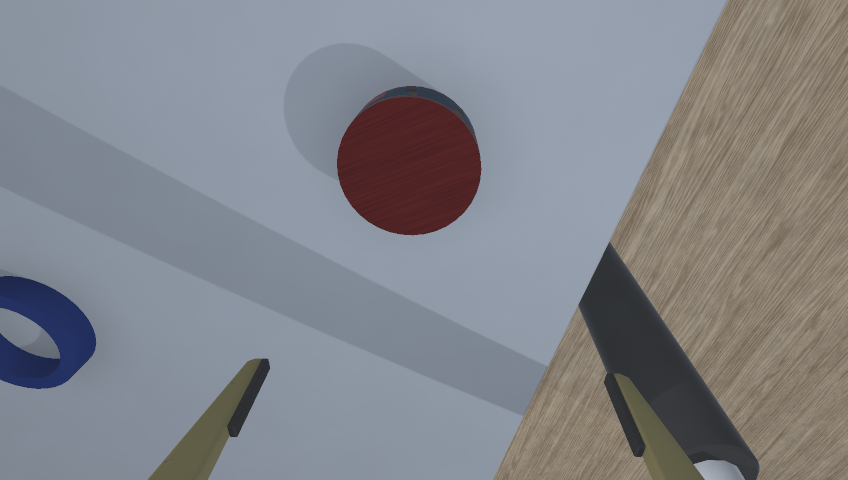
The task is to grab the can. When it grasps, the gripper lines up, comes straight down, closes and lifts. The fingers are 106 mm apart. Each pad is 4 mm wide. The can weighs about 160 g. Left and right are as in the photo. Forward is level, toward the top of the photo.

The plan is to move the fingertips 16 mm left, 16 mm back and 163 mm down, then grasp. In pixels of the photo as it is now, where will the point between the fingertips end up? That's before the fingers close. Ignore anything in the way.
(416, 205)

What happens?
It slips out as the fingers close.

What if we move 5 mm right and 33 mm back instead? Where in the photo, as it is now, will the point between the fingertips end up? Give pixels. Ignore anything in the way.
(449, 439)

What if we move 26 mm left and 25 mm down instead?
(366, 317)

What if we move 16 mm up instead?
(433, 410)

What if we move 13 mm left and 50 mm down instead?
(407, 281)

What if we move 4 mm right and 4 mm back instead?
(448, 378)

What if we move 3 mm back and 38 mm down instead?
(437, 305)

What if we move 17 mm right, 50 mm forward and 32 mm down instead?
(491, 185)
